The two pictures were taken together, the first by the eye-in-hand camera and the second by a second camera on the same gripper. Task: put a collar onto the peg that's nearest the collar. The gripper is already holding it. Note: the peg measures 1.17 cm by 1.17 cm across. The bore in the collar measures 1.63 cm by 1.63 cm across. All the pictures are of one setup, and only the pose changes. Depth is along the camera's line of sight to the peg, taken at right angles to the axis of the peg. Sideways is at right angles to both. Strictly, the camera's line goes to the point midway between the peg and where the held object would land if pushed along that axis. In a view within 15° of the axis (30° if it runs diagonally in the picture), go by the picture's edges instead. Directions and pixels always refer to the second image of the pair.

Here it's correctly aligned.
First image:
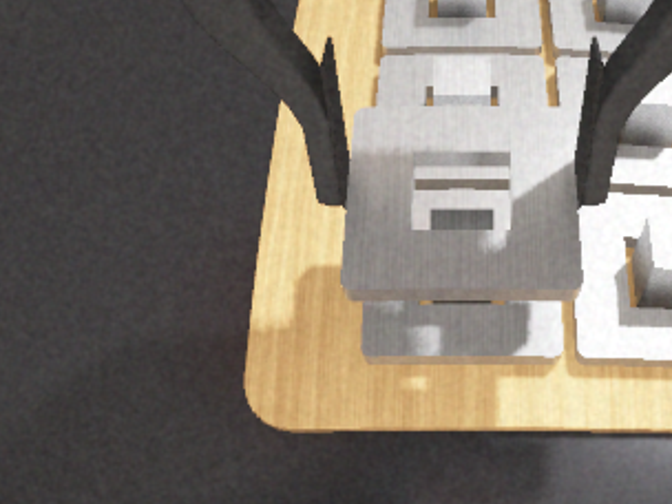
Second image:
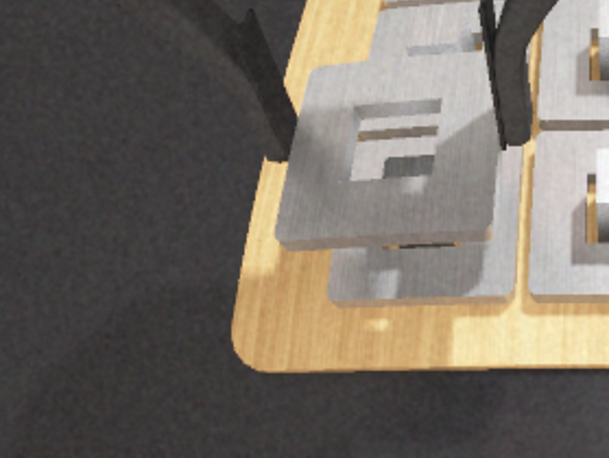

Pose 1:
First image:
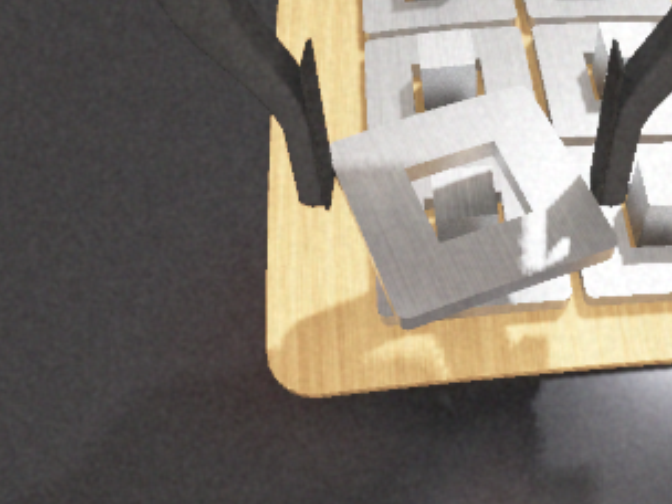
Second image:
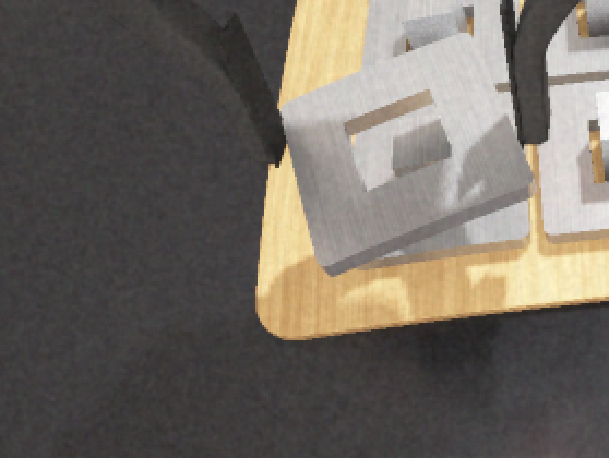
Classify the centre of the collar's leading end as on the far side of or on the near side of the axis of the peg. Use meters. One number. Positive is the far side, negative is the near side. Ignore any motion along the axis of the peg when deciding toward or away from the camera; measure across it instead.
-0.0103

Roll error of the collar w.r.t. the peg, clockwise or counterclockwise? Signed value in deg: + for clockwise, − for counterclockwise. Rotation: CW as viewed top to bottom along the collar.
-17

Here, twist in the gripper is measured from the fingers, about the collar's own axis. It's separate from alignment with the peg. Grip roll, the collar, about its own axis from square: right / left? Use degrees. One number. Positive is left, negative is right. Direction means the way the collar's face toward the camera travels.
-22

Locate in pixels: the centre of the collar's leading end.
x=403, y=152

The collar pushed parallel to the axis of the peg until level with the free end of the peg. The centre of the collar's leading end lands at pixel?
x=420, y=186

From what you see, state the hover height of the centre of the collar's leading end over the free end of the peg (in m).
0.0118 m

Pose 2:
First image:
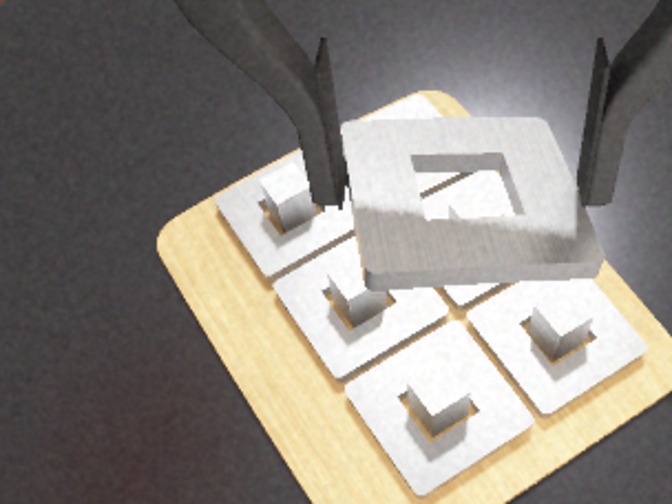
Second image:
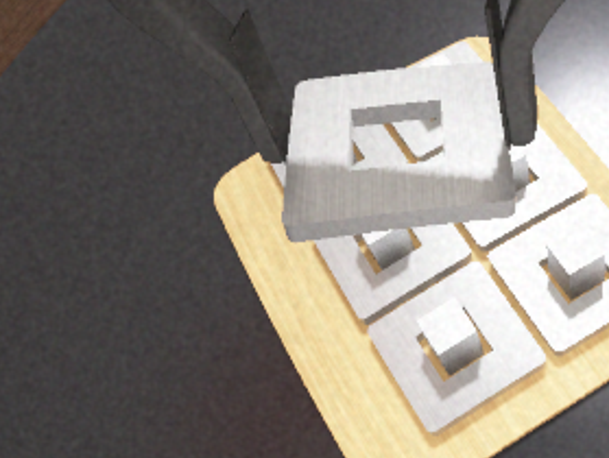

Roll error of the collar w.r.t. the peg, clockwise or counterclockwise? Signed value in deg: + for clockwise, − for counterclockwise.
24

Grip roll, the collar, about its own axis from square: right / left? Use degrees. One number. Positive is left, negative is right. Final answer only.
-12

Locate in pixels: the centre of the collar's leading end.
x=397, y=151

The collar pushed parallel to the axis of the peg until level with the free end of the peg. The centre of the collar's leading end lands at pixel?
x=461, y=320

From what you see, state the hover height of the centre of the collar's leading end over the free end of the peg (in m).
0.0738 m

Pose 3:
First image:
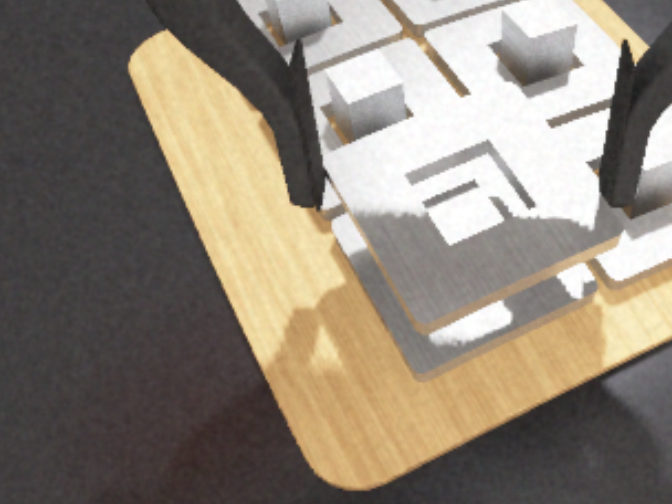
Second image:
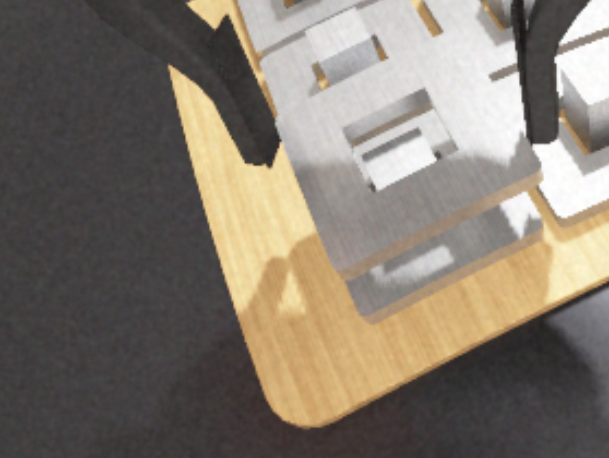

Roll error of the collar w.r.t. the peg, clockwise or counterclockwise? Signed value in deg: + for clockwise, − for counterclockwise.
0

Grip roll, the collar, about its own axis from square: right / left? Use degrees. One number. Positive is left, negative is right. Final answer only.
-28

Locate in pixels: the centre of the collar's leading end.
x=404, y=152

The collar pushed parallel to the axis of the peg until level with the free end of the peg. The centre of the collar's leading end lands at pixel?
x=408, y=160

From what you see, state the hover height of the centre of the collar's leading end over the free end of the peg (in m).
0.0026 m

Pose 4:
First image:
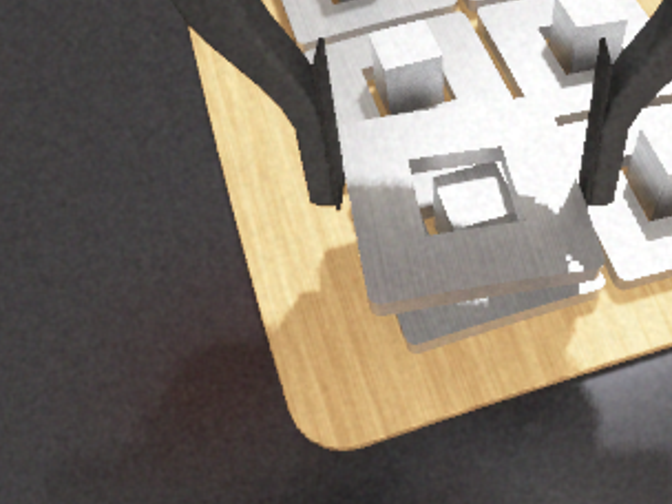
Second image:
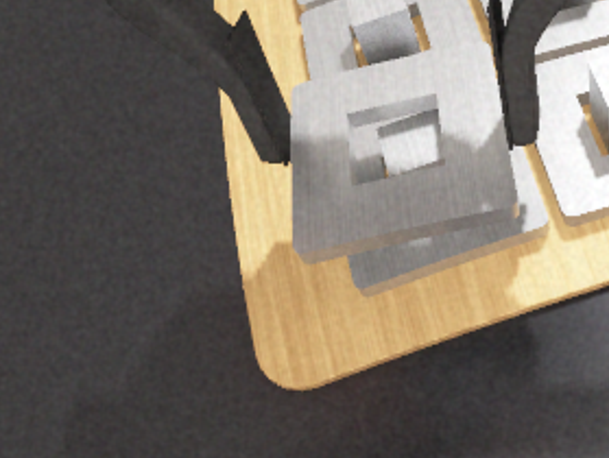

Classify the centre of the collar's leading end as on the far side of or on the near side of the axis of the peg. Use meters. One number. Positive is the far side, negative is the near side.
-0.0019

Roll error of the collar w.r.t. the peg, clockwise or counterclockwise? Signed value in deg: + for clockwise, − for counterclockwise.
7

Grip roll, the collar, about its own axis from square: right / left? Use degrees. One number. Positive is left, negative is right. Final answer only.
-12

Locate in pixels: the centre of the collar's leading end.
x=399, y=152

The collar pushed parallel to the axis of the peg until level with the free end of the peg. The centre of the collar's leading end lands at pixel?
x=401, y=155

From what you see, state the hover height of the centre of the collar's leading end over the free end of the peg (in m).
0.0011 m
